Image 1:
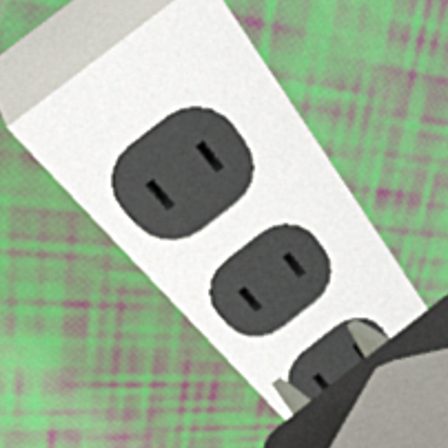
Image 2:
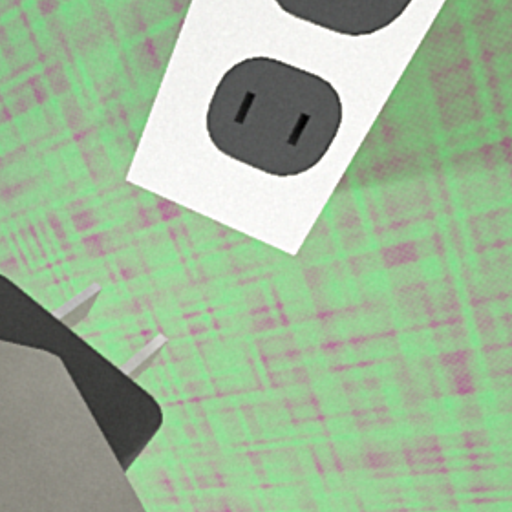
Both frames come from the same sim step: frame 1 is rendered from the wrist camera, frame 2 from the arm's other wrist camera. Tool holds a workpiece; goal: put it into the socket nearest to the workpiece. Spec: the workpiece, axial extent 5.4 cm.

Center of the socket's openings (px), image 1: (185, 175)
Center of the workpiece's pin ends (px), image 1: (323, 367)
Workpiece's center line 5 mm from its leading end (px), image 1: (341, 379)
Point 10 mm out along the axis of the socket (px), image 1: (198, 192)
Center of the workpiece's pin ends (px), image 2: (123, 323)
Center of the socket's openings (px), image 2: (271, 118)
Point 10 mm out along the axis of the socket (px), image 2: (259, 132)
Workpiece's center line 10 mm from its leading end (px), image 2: (87, 352)
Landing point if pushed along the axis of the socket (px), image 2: (264, 144)
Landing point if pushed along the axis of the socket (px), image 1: (162, 157)
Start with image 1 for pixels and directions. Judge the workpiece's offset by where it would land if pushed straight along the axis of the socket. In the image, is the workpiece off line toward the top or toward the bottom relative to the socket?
Toward the top
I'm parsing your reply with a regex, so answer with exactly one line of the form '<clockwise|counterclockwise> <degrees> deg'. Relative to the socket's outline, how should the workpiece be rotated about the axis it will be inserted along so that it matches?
counterclockwise 7 deg
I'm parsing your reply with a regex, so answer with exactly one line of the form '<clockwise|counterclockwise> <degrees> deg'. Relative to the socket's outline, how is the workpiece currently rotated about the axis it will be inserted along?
clockwise 7 deg
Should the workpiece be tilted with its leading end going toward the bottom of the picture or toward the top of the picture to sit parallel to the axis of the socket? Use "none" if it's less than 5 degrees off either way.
Up
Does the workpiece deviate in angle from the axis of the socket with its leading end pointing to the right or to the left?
Left
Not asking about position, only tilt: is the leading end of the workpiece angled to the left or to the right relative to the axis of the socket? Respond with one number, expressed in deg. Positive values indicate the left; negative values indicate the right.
+7
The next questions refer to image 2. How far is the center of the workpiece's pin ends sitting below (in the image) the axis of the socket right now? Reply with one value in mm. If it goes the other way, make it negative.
+5.8
